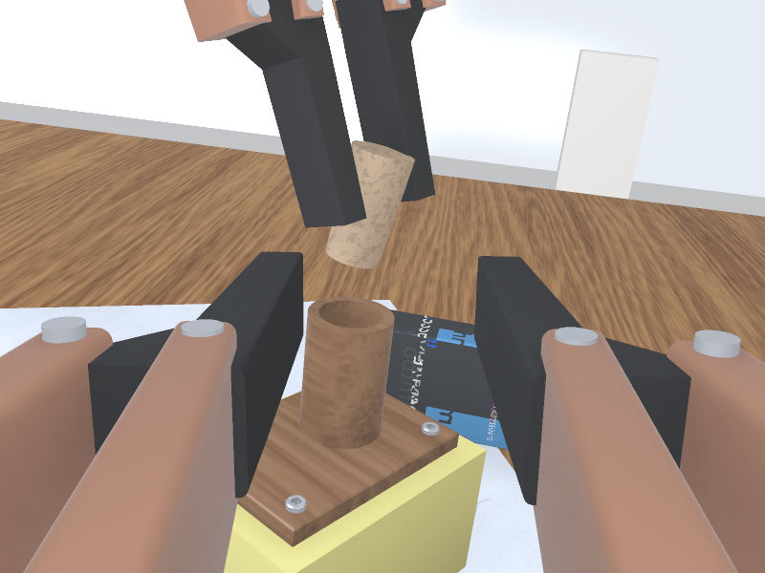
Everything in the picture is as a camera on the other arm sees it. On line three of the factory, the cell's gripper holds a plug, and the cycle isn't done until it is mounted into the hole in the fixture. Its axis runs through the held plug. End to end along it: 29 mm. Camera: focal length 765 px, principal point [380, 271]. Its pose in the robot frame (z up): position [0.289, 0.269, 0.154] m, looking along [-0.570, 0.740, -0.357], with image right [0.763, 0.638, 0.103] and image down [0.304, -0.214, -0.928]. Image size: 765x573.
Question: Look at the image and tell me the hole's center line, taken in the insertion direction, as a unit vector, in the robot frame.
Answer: [0.00, 0.00, -1.00]

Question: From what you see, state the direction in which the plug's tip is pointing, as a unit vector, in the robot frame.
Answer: [-0.11, -0.15, -0.98]

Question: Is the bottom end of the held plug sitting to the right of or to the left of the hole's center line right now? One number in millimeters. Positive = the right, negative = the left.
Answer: -1.1

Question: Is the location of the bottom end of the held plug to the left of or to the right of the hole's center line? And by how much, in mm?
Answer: Left, 1.1 mm

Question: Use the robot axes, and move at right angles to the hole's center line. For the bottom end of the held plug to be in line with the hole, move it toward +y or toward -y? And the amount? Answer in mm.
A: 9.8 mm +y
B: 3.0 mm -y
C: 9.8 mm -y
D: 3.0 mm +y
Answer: C

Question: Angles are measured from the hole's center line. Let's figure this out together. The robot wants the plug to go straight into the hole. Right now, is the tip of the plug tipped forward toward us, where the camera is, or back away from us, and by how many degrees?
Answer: Forward toward us, 3 degrees.

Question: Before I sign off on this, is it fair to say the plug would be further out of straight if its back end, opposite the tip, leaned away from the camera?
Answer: Yes

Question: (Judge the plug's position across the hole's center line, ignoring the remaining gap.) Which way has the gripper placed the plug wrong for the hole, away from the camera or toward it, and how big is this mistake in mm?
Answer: Away from the camera, 13.7 mm.

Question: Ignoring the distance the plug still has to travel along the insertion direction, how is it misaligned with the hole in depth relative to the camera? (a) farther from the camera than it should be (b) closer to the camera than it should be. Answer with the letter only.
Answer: a
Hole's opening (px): [351, 313]
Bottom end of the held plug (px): [352, 257]
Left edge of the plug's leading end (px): [325, 250]
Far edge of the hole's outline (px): [352, 300]
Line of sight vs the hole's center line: 66 deg
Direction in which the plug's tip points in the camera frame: [-0.28, 0.91, 0.30]

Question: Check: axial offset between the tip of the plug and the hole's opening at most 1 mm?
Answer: No
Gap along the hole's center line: 9.6 mm
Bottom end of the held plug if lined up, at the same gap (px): [354, 277]
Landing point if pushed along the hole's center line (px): [348, 291]
